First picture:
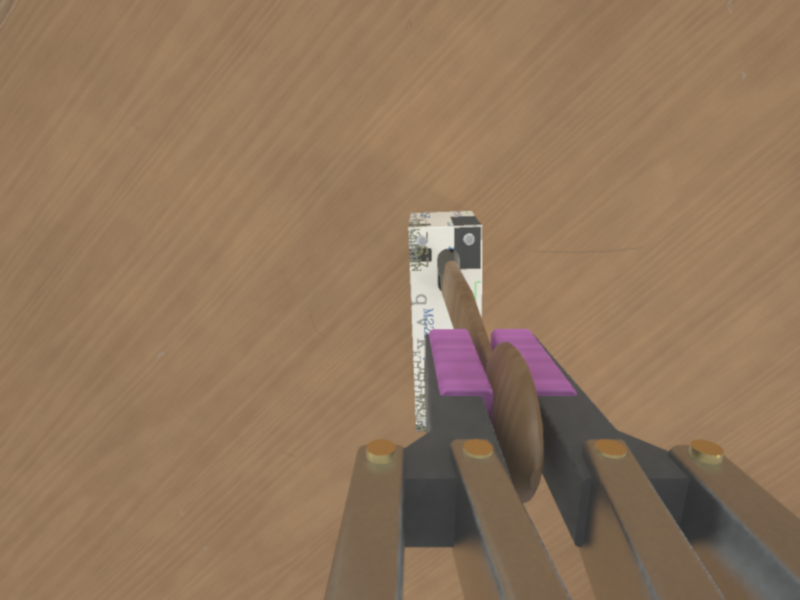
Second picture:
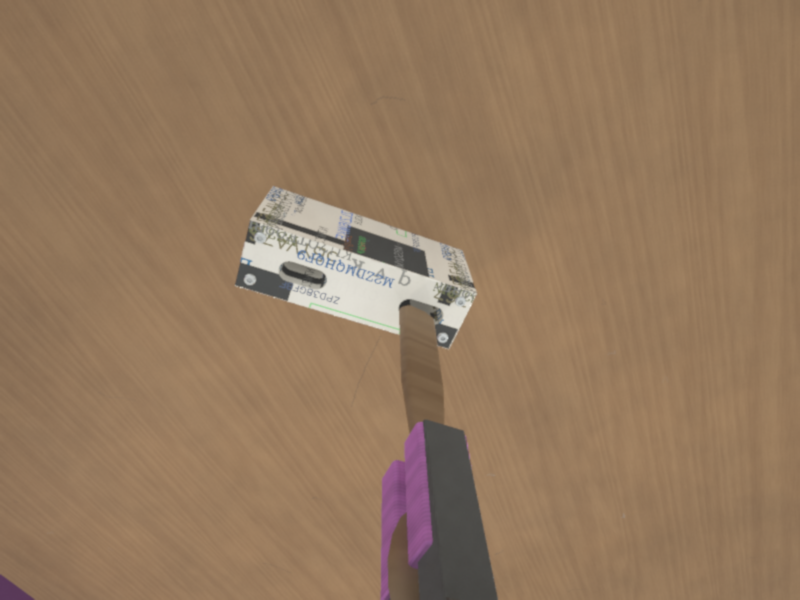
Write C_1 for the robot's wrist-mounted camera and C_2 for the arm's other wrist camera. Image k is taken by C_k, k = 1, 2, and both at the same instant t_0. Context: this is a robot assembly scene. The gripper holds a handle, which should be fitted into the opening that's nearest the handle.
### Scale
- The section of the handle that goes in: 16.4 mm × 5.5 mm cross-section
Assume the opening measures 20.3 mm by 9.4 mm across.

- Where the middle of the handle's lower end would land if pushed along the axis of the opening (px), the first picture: (448, 277)
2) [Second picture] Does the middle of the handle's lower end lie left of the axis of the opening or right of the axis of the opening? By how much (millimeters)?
Left, 2 mm
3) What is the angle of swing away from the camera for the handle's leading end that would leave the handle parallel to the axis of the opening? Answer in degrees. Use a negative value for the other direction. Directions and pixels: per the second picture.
3
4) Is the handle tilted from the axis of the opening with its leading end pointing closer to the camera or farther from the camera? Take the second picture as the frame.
Closer
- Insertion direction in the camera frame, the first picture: [0.04, -0.31, 0.95]
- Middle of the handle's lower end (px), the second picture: (416, 311)
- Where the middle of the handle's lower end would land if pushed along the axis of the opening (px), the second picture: (416, 310)
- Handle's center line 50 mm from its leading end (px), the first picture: (464, 313)
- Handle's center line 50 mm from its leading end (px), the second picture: (423, 390)
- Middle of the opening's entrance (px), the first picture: (448, 271)
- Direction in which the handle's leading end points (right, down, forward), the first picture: [-0.01, -0.29, 0.96]
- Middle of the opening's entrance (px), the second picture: (421, 312)
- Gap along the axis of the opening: 1 mm
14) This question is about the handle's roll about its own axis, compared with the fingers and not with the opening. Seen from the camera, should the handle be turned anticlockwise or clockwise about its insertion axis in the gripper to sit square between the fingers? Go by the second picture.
Anticlockwise
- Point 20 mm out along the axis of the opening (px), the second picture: (424, 337)
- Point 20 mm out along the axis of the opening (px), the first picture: (451, 284)
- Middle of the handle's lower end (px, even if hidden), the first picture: (448, 277)
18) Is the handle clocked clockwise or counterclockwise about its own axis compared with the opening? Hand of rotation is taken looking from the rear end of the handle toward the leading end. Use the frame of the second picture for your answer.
Clockwise
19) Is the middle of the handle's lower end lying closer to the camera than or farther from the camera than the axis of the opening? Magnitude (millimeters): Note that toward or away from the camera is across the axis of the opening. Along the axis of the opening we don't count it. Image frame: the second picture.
Closer, 1 mm
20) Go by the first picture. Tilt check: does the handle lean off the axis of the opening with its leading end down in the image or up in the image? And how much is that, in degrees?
Down, 1°
